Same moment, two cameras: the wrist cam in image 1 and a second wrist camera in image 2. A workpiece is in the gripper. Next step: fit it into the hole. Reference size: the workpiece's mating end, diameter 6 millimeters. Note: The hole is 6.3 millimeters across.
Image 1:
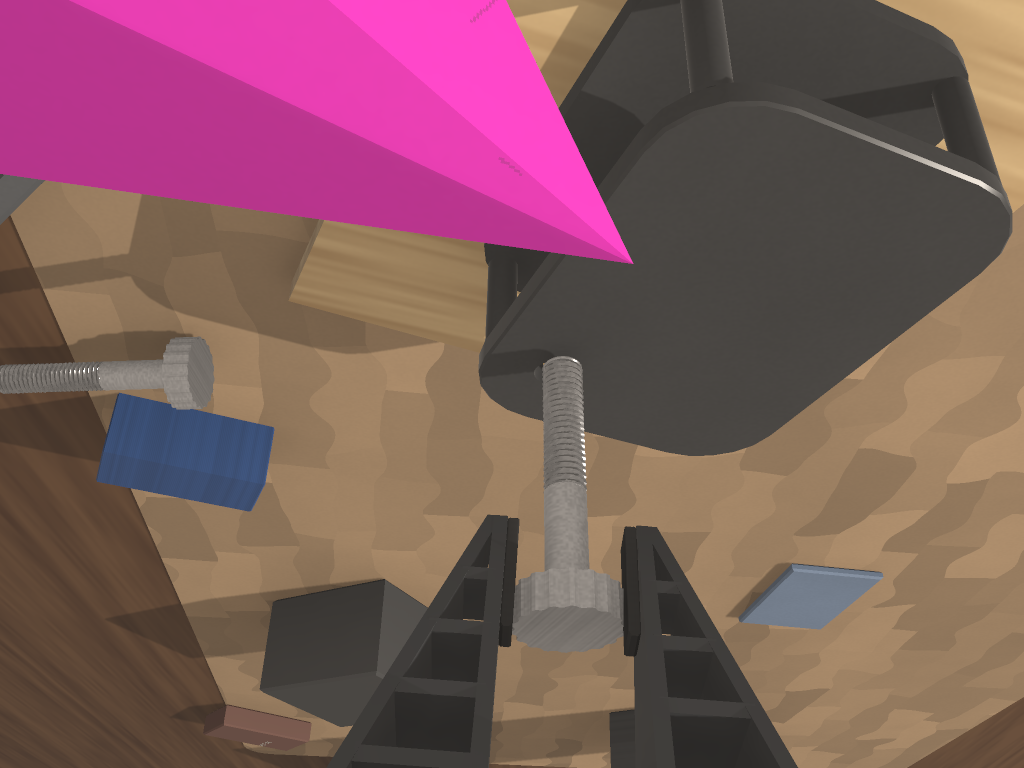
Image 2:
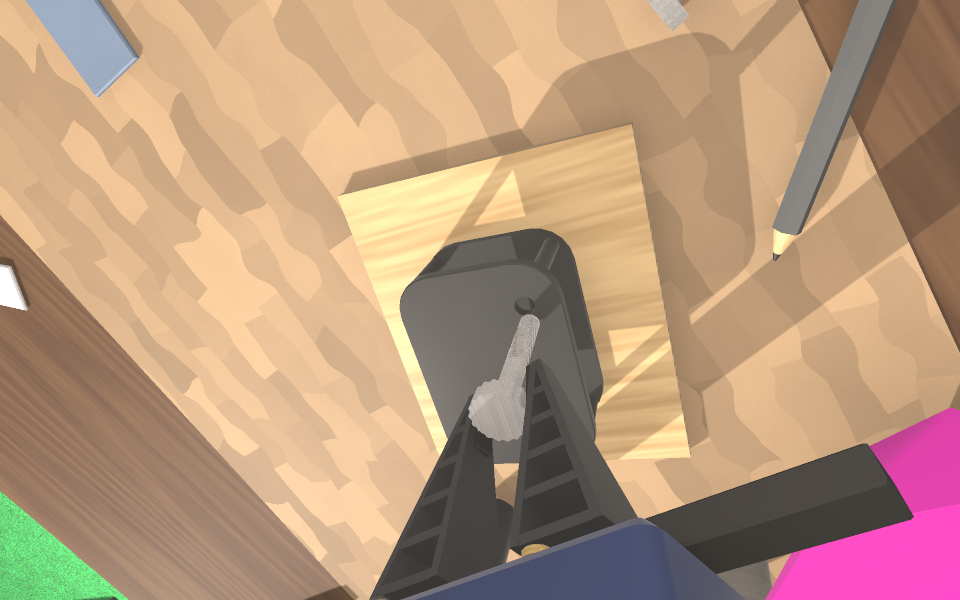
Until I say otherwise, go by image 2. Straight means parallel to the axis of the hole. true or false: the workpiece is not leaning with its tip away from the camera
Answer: true
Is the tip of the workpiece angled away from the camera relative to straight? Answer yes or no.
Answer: no
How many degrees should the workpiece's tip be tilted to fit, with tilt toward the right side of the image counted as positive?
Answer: 2.3°
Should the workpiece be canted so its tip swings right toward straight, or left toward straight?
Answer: Right
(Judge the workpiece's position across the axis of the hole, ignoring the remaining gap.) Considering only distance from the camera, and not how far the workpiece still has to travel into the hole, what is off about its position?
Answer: It is too far from the camera
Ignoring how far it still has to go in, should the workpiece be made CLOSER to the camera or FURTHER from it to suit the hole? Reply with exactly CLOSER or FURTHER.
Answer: CLOSER
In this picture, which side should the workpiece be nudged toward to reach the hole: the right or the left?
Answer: It should be nudged toward the left.
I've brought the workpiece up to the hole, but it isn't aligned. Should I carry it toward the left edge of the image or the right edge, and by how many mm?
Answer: The left edge, 3.3 mm
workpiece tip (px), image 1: (562, 367)
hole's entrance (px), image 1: (554, 373)
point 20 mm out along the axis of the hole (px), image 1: (554, 489)
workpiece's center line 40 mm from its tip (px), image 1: (568, 619)
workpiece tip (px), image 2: (530, 322)
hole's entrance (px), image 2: (524, 306)
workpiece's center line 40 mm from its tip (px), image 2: (499, 413)
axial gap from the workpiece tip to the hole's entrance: 1.9 mm
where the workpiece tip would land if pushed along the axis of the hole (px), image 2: (531, 319)
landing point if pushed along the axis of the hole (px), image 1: (562, 356)
